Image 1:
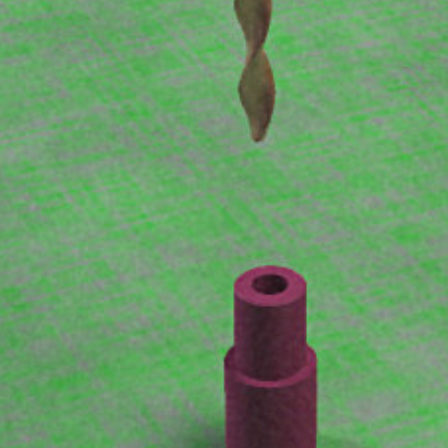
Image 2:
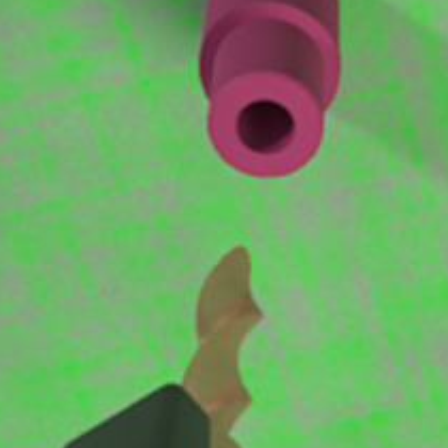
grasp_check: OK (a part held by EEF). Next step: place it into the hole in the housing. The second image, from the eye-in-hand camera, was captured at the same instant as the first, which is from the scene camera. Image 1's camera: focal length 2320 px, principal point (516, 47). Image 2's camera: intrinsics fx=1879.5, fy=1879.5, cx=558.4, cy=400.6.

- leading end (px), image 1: (258, 133)
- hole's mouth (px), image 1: (270, 284)
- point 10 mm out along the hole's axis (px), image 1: (269, 238)
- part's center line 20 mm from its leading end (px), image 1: (254, 32)
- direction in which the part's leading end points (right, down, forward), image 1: [-0.01, 0.90, 0.43]
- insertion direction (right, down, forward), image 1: [-0.04, 0.89, 0.46]
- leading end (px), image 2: (236, 274)
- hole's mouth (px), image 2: (265, 127)
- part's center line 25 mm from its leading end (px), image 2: (216, 396)
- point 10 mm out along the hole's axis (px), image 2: (262, 163)
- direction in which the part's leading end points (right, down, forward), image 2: [-0.08, -0.50, 0.86]
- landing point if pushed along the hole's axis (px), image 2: (248, 138)
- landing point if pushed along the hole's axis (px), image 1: (260, 289)
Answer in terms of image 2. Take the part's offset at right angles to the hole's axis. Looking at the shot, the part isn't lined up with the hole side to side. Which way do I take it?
Right
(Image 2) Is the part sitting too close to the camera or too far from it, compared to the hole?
Too far
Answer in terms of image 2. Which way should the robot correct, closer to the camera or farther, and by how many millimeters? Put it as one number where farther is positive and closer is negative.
-1.6 mm
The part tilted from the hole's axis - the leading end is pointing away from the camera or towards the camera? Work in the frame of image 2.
away
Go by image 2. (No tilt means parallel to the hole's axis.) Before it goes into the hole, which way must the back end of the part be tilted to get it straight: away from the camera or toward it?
The back end must be tilted 2° away from the camera.
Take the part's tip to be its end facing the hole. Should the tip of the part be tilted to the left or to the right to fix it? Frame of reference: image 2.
The tip should be tilted to the left.
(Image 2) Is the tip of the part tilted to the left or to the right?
The tip is tilted to the right.
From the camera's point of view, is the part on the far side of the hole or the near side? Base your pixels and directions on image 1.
The near side
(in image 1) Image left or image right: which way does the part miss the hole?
Image left
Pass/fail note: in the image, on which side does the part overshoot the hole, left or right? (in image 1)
Left
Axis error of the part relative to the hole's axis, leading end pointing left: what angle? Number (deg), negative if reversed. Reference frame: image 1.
-2
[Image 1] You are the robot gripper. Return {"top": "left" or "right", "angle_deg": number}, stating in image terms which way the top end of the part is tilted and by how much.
{"top": "left", "angle_deg": 2}
